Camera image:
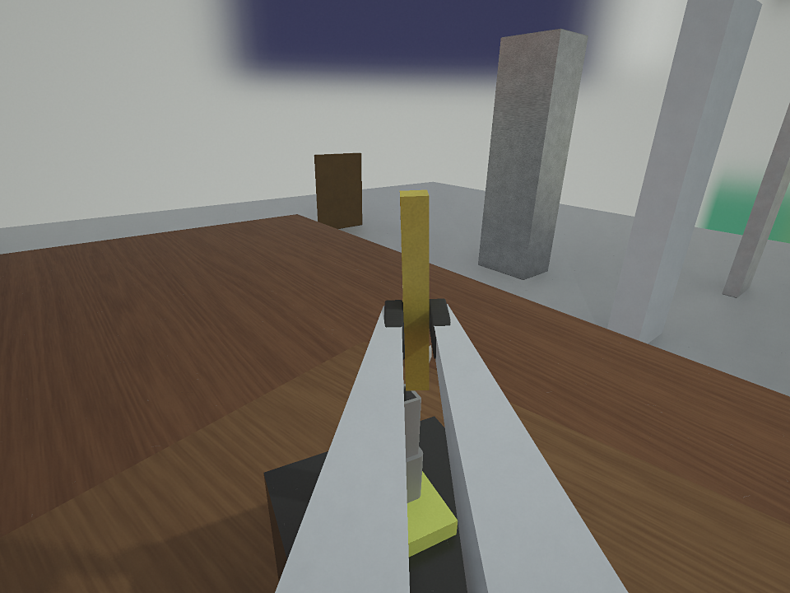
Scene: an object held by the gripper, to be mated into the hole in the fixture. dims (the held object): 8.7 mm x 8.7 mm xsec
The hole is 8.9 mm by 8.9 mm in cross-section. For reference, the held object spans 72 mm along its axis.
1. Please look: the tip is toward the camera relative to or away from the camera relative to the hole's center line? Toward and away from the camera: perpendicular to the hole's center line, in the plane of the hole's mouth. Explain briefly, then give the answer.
Tip at (416,383), hole at (401,394)
Gap along the axis ≈ 10.7 mm
Pushed straight in, it lands at (415,406)
Its miss has a component of 11.2 px toward the camera
Scale that way ≈ 1.56 px/mm
Offset = 11.2 / 1.56 = 7.2 mm
Final answer: toward
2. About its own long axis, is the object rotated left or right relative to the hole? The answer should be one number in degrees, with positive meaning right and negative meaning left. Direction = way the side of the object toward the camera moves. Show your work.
Across its tip, its midline runs from (405,383) to (428,382)
Matched to the hole, that would run from (406,386) to (426,379)
So it's rolled about 27° left
Final answer: -27
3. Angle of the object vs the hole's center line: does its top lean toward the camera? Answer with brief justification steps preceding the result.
If it were straight, the object would be seen about 55° from end-on
It's seen about 53° from end-on
Its top leans 55 - 53 = 2° toward the camera, so its tip points away from the camera
Final answer: yes
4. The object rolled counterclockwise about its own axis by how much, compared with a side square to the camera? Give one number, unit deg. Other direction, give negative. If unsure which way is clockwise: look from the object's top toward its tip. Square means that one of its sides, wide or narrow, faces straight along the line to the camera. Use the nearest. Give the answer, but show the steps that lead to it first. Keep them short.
Across its tip, its midline runs from (405,383) to (428,382)
Square to the camera, that would run from (405,383) to (428,383)
So it's rolled about 2° counterclockwise
Final answer: 2
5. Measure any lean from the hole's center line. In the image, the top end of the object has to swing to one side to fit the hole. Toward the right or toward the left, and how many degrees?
Toward the right, 3°
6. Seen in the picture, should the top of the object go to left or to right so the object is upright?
right
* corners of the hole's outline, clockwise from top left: (387,391), (406,385), (416,397), (397,403)
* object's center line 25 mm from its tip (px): (415,326)
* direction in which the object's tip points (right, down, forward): [0.04, 0.90, 0.43]
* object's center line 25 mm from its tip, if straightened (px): (419,324)
